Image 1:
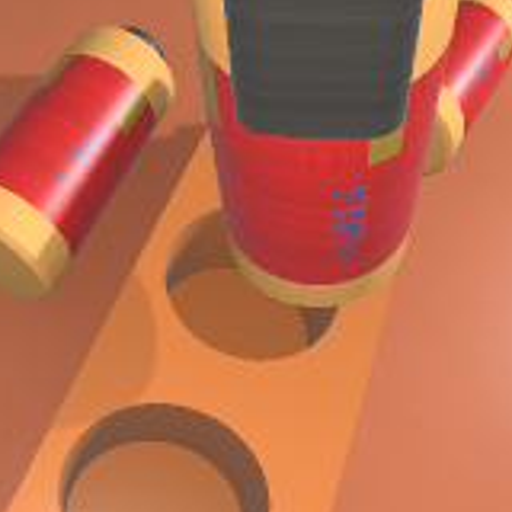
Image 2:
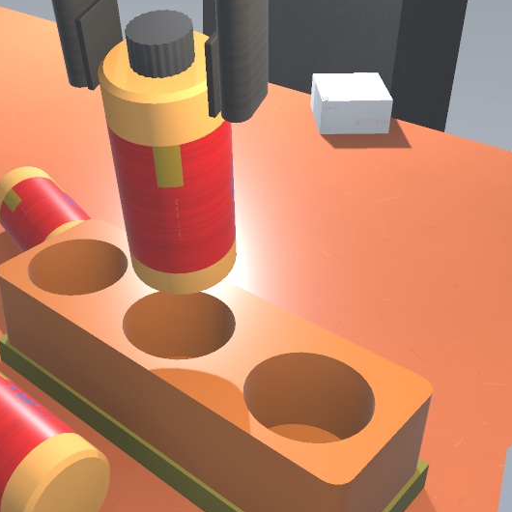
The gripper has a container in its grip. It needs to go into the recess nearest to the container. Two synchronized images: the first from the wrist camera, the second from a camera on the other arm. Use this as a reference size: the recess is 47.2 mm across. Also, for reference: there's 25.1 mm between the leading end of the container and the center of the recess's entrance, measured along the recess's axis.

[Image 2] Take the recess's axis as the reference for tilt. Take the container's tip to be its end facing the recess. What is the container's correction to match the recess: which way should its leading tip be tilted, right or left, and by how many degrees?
Left, 4 degrees
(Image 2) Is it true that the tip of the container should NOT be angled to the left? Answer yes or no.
no
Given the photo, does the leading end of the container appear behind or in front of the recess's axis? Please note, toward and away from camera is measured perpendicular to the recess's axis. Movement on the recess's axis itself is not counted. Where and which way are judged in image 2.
Behind
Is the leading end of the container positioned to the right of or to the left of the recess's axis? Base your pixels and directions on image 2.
Right
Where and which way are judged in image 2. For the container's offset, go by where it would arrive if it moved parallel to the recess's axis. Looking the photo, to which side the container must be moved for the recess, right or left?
Left
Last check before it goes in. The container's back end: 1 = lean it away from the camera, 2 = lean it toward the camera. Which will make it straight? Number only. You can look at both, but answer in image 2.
1
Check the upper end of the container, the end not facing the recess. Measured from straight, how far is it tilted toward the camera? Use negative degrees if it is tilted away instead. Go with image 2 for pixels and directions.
13°
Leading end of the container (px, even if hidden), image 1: x=317, y=229
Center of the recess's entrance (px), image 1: x=254, y=279
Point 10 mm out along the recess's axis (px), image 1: x=261, y=261
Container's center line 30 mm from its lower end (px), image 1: x=319, y=160
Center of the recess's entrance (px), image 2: x=178, y=322
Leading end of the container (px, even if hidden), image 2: x=183, y=257
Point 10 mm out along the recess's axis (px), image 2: x=178, y=302
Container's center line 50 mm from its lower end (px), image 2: x=173, y=164
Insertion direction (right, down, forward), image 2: [0.05, 0.85, 0.52]
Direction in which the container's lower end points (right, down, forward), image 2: [0.12, 0.71, 0.69]
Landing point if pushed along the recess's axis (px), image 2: x=184, y=306
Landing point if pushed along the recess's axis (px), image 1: x=294, y=276
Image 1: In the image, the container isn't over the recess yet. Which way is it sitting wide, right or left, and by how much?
Right, 9 mm
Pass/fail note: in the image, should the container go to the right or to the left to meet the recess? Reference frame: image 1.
To the left
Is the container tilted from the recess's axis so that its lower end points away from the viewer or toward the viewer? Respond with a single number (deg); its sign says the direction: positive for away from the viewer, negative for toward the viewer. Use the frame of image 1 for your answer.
7
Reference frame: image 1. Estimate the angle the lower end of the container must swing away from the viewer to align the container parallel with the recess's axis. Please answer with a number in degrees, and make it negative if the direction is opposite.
-7
